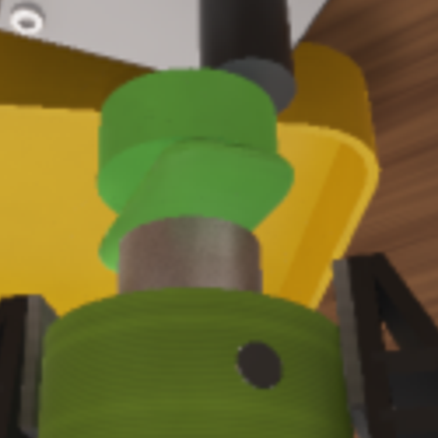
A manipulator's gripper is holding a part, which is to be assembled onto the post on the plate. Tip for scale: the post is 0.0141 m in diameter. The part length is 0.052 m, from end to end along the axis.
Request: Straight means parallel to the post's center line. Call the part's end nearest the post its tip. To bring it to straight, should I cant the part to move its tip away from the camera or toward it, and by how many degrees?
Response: Tip away from the camera, 6°
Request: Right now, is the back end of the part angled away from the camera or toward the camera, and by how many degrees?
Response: Away from the camera, 6 degrees
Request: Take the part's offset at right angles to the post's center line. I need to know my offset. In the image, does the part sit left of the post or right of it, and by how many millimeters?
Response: Left of it, 9.0 mm
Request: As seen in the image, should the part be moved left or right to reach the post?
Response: Right
